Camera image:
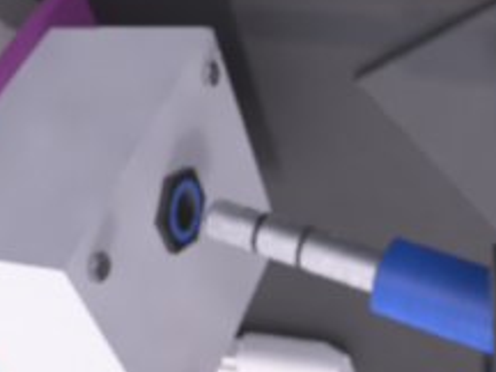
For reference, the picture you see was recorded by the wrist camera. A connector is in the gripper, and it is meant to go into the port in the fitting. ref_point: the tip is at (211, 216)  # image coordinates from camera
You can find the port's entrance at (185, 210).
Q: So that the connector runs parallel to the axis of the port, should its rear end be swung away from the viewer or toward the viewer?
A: Away
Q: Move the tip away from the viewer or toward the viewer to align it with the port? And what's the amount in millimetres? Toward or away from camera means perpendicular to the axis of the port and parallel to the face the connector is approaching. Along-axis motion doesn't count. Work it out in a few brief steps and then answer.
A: Tip at (211, 216), port at (185, 210)
Gap along the axis ≈ 4.9 mm
Pushed straight in, it lands at (184, 213)
Its miss has a component of 1.2 px toward the viewer
Scale that way ≈ 2.94 px/mm
Offset = 1.2 / 2.94 = 0.4 mm
=> Away, 0.4 mm
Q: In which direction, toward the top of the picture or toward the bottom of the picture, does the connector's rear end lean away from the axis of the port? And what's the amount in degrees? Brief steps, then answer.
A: Tip at (211, 216)
30 mm back along its center line: (387, 274)
If it were straight, that would be at (396, 239)
The difference has a component of 36.0 px toward the bottom of the picture
At about 6.89 px/mm, that's 36.0 / 6.89 = 5.2 mm
Its rear end leans asin(5.2 / 30) = 10° that way, so its tip points toward the top of the picture
=> Down, 10°
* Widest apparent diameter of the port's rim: 44 px
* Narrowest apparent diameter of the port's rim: 21 px
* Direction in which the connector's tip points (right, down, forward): [-0.86, -0.32, 0.40]
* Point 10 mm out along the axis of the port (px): (242, 216)
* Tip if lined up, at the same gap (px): (213, 213)
